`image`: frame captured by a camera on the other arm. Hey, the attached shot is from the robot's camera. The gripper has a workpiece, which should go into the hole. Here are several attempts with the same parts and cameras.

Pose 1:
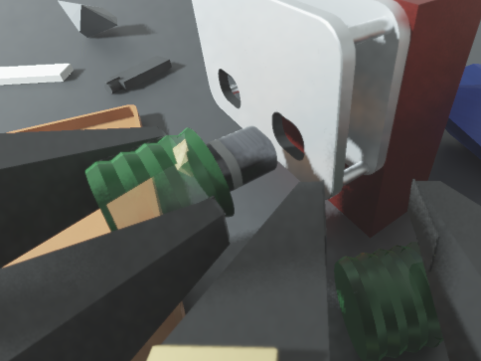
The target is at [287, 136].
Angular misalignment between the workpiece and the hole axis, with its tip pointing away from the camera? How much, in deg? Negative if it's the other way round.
0

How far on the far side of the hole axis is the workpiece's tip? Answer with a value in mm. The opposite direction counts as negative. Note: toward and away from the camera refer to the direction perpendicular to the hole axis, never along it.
0.0

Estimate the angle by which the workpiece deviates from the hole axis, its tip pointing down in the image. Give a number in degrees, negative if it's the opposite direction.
0

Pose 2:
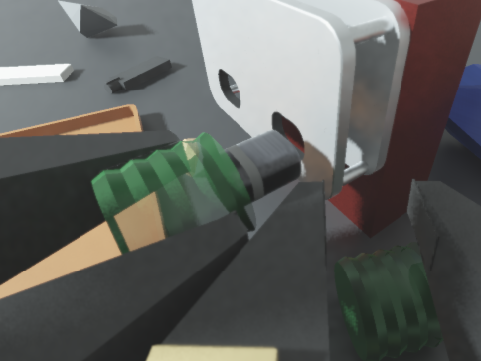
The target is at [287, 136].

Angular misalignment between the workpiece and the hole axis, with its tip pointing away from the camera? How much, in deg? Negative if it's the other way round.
0

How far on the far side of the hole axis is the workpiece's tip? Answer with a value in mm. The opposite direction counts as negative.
-12.3

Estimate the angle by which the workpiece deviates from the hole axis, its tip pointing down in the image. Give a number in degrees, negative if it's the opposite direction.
0

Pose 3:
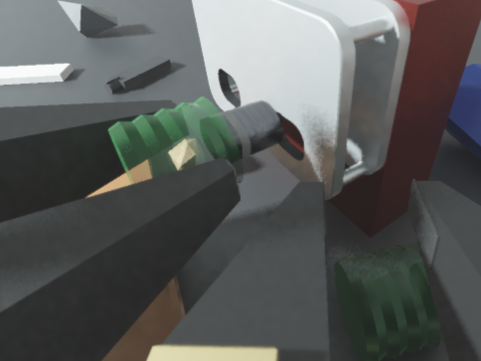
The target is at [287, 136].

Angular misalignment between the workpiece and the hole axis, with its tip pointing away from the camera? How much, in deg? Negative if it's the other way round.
+1

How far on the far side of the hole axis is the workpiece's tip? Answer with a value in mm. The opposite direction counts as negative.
+6.3

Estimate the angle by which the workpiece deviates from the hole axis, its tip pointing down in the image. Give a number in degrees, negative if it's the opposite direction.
+2

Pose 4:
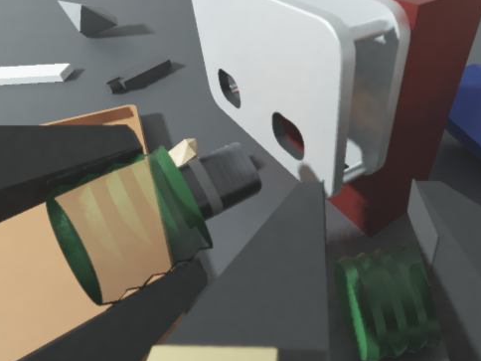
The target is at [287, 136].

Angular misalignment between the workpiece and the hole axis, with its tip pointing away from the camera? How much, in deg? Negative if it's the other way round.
-1

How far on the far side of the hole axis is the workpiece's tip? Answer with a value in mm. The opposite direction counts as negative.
-4.1

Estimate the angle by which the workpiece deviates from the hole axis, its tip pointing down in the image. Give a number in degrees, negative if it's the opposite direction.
0

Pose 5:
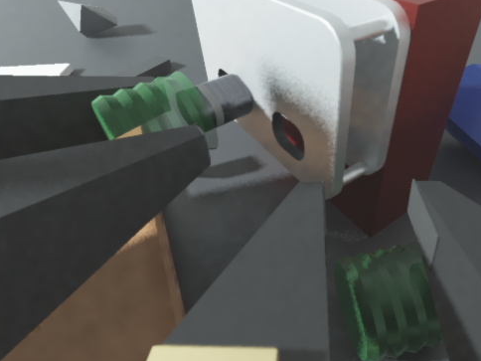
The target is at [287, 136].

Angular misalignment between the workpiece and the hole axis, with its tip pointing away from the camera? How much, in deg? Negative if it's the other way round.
+3

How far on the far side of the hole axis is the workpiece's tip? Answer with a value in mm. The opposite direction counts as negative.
+24.3

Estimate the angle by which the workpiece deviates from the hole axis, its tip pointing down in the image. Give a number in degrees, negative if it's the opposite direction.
-2

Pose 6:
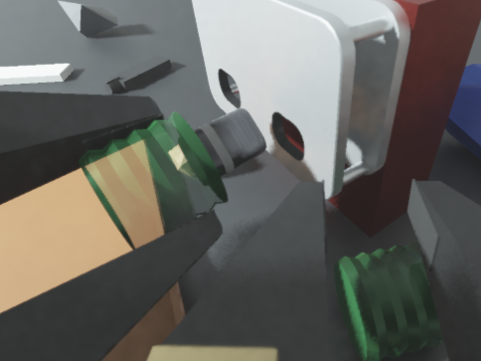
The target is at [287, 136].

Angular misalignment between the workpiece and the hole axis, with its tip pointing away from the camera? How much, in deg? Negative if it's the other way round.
-1

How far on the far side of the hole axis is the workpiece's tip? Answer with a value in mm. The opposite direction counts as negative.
+4.9

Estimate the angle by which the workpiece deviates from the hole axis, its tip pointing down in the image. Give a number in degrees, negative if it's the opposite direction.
-5

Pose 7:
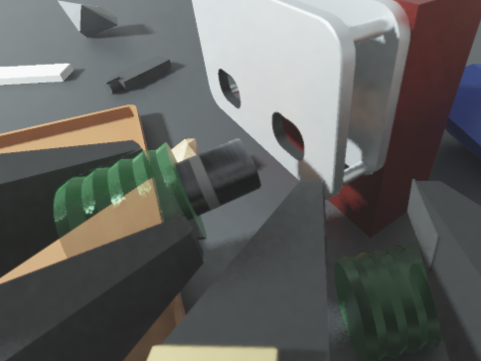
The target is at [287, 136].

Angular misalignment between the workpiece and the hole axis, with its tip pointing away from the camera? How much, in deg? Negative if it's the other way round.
-12

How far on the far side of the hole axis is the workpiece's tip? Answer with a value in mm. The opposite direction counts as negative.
-5.8

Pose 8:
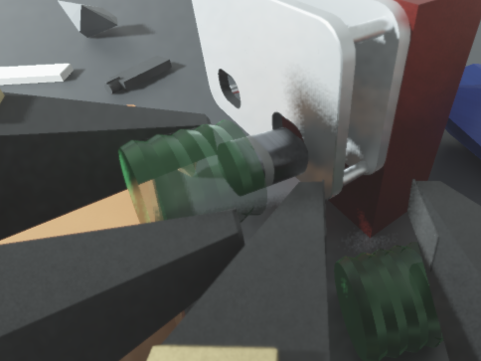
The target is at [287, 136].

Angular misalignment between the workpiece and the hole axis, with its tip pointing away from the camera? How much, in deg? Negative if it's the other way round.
+5

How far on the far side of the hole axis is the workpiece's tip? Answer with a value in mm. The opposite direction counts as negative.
-5.0

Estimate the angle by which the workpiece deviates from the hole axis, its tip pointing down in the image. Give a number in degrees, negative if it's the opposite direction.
+7
